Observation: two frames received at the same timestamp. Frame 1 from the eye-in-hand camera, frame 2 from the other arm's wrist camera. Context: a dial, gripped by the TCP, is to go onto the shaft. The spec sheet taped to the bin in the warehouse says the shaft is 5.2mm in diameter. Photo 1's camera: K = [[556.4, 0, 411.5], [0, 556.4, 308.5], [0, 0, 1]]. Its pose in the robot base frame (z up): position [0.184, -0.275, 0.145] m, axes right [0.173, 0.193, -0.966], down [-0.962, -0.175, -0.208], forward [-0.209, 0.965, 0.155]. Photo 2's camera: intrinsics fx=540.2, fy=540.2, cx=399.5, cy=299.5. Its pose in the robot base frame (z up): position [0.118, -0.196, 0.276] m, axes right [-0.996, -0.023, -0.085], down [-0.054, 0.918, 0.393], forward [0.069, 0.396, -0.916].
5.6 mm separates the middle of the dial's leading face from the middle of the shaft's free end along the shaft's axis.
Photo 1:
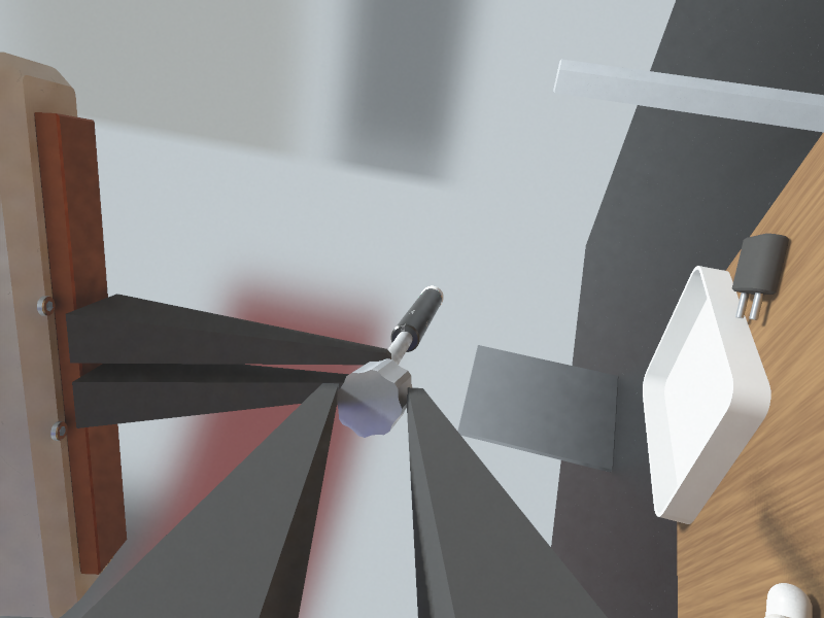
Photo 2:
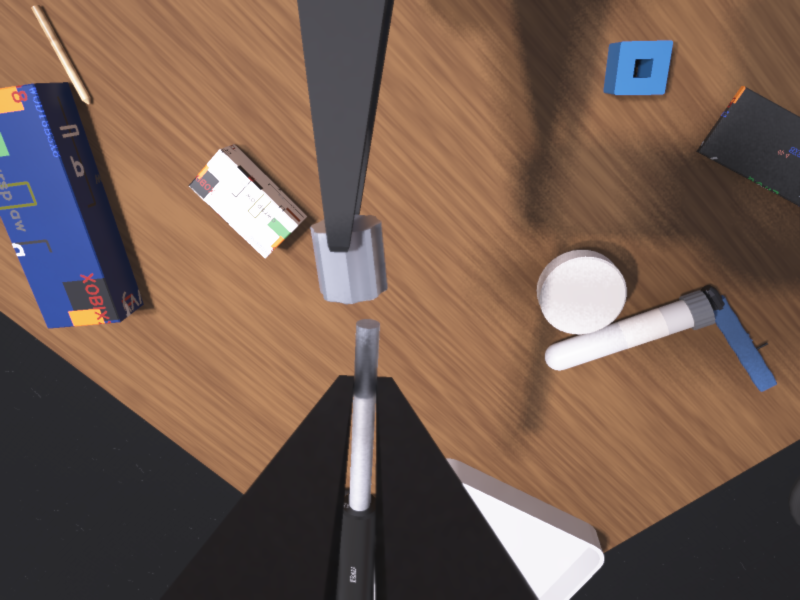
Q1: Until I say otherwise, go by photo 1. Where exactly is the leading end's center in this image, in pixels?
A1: (384, 388)
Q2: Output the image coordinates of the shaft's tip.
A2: (370, 391)
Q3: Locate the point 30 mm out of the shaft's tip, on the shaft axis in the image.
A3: (334, 445)
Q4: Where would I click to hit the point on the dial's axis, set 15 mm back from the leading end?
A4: (368, 403)
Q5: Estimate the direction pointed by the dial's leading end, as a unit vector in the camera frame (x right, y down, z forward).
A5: [0.19, -0.07, 0.98]
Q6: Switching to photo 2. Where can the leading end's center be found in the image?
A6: (354, 290)
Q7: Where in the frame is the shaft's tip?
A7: (368, 323)
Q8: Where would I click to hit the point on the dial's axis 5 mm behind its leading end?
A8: (351, 269)
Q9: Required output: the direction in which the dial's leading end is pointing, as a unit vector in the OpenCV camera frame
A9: [0.08, 0.91, 0.40]
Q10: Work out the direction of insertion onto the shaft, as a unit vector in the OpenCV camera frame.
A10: [-0.06, 0.93, 0.37]
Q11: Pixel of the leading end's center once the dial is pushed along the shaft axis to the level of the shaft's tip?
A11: (353, 314)
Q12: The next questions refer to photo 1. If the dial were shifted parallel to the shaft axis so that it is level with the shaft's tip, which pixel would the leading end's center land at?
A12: (389, 380)
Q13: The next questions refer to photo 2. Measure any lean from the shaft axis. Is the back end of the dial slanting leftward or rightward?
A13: It slants leftward.
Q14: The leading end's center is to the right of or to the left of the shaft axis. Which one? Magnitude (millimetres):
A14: Left, 3.3 mm
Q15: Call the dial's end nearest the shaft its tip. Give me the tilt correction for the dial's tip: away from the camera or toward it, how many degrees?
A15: Toward the camera, 2°
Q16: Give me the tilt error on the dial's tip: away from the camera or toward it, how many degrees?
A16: Away from the camera, 2°
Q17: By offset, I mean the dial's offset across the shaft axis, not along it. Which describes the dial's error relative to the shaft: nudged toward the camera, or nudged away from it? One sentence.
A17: It's nudged away from the camera.
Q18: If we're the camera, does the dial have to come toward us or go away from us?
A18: toward us
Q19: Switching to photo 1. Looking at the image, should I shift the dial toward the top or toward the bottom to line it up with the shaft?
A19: Shift it toward the bottom of the image.
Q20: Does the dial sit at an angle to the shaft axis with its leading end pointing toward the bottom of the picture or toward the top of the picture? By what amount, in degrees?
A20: Down, 9°
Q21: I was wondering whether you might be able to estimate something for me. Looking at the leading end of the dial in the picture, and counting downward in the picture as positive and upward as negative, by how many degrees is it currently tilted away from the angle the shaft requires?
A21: +9°
